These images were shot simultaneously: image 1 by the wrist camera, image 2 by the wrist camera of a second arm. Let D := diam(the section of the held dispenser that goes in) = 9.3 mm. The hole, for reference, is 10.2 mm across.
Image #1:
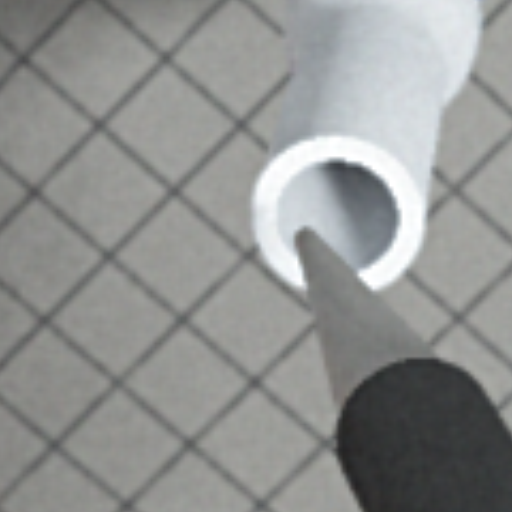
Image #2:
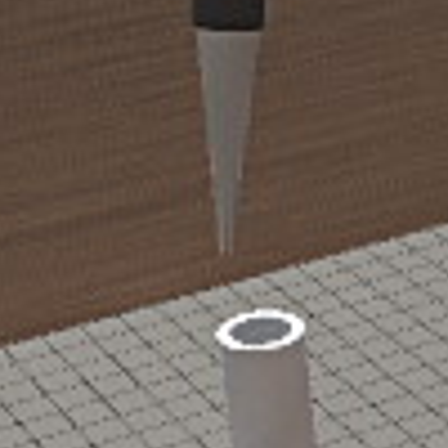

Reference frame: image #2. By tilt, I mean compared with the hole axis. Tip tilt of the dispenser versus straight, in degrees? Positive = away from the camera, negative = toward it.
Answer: -16°
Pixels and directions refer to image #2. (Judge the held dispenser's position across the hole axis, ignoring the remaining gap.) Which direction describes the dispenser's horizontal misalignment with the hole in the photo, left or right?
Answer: Left
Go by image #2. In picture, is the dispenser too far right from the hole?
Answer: No
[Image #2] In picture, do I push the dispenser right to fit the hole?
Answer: Yes
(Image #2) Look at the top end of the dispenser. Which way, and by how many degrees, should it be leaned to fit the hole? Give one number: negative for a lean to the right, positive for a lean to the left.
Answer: +8°
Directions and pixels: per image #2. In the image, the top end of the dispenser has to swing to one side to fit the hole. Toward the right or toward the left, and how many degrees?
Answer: Toward the left, 8°
